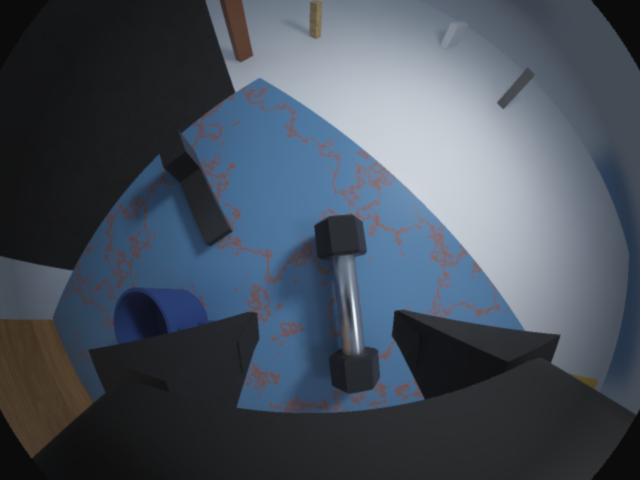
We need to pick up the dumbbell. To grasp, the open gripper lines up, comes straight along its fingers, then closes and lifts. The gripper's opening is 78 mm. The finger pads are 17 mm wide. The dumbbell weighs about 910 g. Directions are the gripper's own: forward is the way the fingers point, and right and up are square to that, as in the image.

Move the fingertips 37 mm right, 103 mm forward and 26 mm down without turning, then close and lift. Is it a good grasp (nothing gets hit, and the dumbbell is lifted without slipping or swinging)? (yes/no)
yes

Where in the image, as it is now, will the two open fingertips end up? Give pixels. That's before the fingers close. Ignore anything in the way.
(318, 307) and (391, 304)

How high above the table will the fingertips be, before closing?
17 mm
